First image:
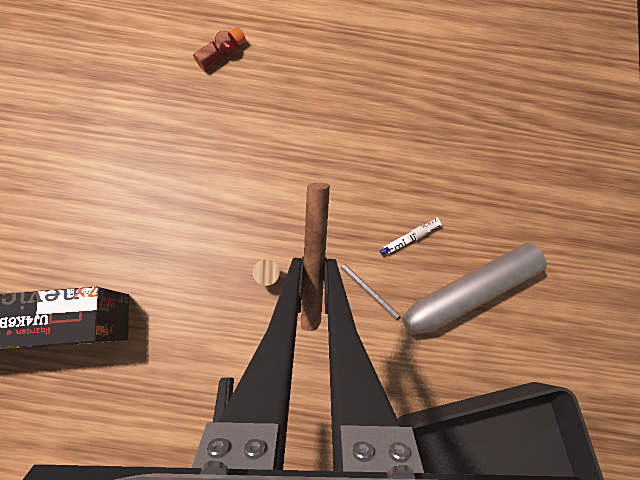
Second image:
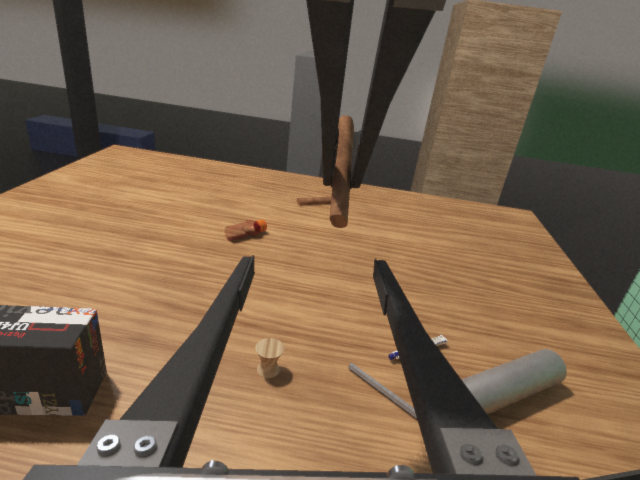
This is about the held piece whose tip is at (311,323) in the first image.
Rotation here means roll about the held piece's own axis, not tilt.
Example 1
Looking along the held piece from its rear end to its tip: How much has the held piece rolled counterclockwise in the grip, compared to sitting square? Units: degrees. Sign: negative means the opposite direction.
-16
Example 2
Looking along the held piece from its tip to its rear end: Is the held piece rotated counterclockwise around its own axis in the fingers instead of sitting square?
yes
